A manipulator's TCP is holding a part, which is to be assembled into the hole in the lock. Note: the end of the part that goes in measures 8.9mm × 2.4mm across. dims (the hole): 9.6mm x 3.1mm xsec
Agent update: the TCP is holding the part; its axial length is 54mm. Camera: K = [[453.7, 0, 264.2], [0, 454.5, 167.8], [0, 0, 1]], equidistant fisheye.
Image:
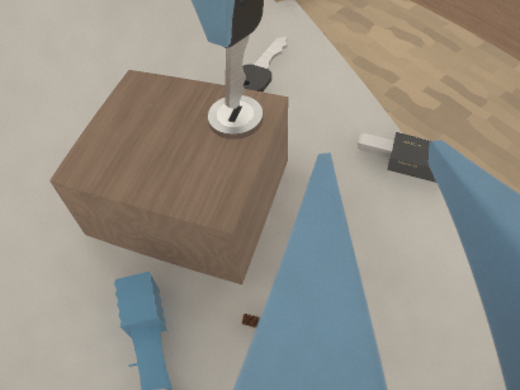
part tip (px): (234, 105)
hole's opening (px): (235, 113)
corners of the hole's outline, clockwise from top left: (235, 104), (242, 106), (234, 122), (227, 121)
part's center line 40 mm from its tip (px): (238, 23)
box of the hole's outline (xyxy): [227, 104, 242, 122]
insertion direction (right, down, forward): [0.04, 0.62, 0.78]
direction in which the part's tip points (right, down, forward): [-0.08, 0.56, 0.82]
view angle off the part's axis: 42°
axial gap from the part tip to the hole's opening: 4.6 mm
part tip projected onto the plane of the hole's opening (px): (235, 113)
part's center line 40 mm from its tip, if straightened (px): (225, 18)
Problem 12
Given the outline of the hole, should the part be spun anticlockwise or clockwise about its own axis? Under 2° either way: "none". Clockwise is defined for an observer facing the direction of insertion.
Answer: anticlockwise
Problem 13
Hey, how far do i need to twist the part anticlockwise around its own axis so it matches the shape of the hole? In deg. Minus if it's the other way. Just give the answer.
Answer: 23
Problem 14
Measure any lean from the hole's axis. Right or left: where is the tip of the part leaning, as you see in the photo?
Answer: left
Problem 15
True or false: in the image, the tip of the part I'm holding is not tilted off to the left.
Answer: False
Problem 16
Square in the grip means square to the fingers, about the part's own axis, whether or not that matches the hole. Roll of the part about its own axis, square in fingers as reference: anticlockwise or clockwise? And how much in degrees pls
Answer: clockwise, 16°
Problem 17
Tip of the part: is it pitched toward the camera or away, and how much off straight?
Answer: Away, 5°
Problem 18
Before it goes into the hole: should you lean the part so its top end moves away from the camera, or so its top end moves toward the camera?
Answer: away
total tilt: 8°
